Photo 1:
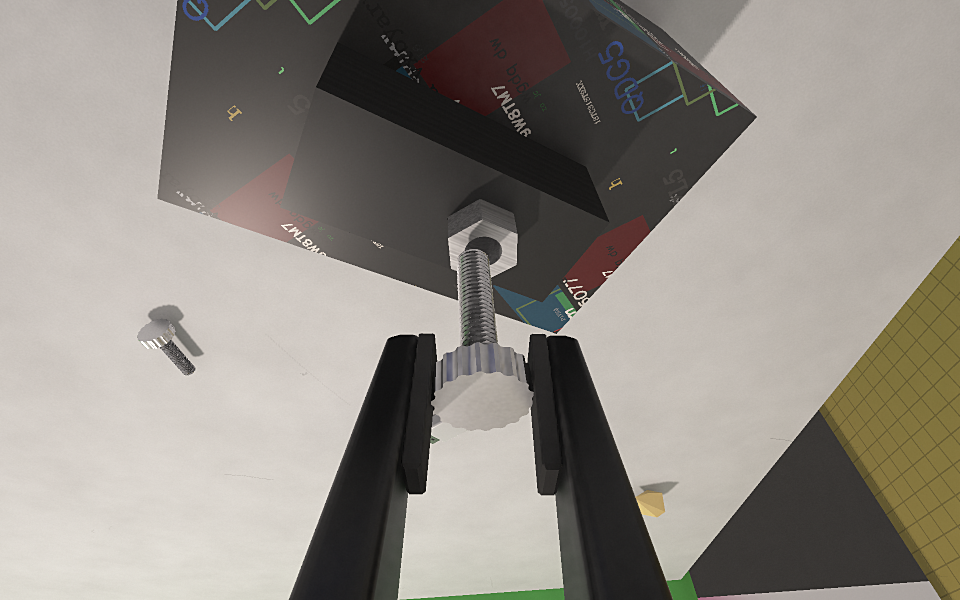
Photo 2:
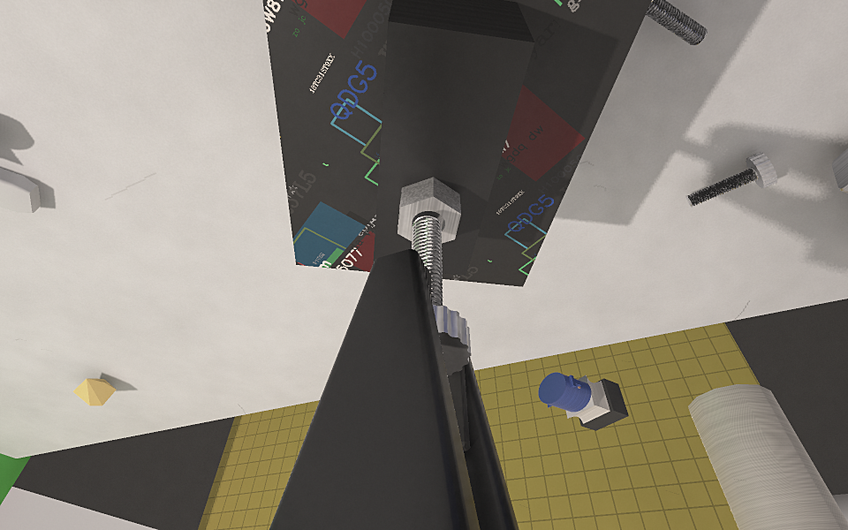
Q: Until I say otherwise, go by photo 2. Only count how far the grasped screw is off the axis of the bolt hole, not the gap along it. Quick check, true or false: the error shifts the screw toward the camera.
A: True
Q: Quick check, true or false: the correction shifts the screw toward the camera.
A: False
